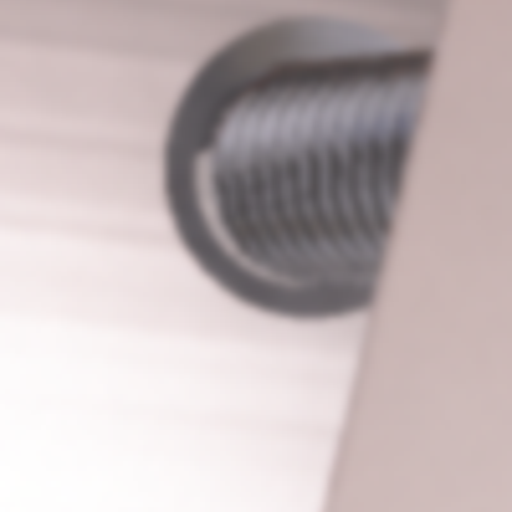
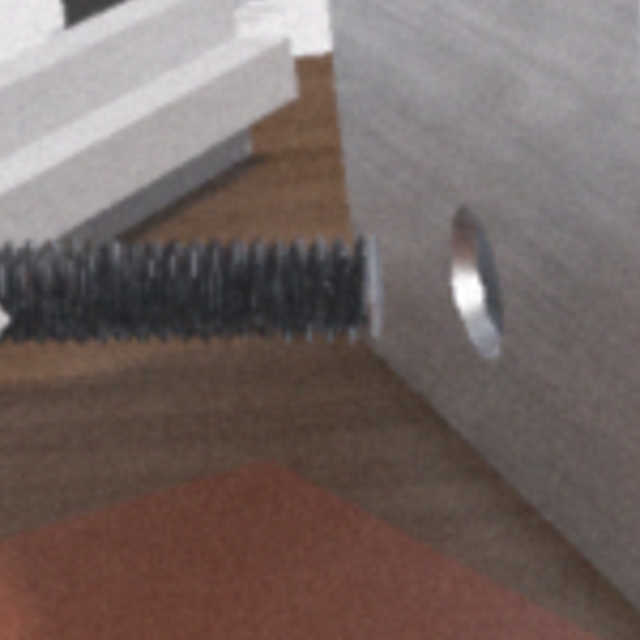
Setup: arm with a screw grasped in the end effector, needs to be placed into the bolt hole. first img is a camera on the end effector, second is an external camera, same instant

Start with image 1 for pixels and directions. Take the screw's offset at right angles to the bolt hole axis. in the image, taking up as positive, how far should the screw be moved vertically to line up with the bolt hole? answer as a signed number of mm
+1.6 mm
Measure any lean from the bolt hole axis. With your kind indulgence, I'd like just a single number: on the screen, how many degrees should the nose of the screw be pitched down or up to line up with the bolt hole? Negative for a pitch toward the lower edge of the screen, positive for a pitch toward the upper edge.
-6°
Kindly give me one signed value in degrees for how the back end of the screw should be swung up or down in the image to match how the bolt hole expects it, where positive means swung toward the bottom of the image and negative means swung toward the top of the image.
-6°
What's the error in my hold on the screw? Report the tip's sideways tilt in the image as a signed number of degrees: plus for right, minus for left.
-19°
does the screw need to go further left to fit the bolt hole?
no
